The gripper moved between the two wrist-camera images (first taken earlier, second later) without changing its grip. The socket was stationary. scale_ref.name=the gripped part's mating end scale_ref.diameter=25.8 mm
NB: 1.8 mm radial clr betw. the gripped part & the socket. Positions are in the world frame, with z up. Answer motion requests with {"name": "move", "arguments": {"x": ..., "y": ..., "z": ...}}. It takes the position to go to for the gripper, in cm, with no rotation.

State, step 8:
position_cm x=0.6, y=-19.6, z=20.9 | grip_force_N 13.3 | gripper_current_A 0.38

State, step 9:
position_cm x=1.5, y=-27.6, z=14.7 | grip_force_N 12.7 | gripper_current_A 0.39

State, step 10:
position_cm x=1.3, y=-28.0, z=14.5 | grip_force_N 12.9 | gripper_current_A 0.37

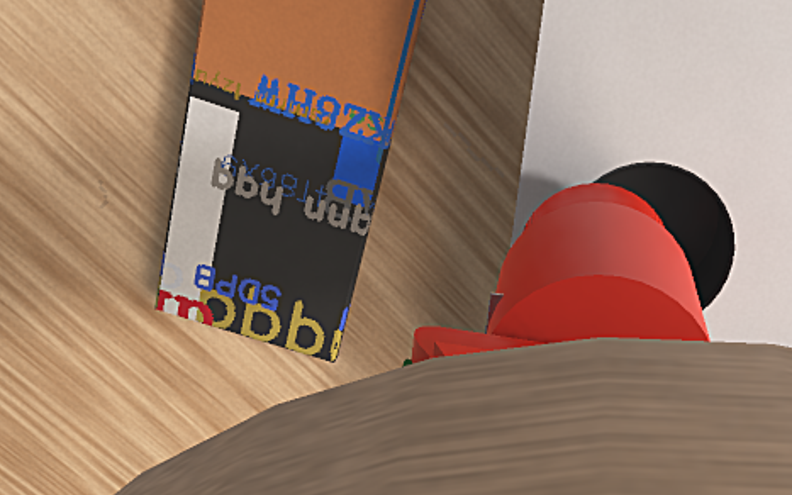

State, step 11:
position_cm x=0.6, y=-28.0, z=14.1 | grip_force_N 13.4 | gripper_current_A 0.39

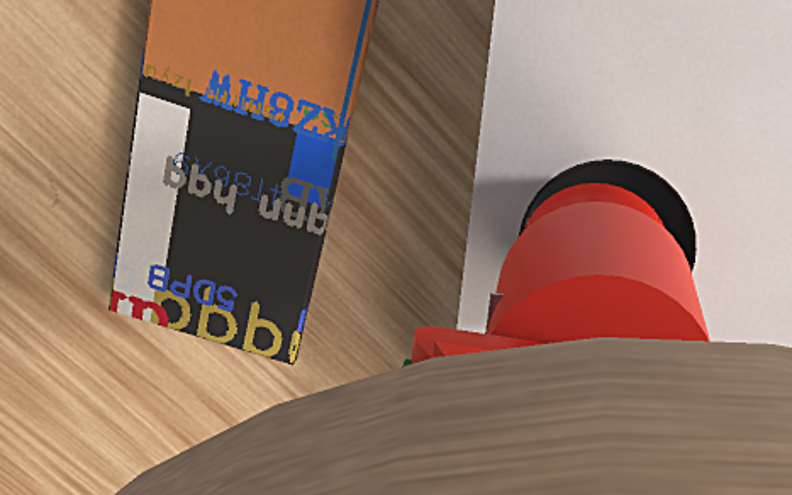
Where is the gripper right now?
x=0.6, y=-28.0, z=14.1

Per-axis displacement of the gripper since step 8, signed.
x=0.0, y=-8.4, z=-6.8

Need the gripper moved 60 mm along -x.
{"name": "move", "arguments": {"x": -5.4, "y": -28.0, "z": 14.1}}
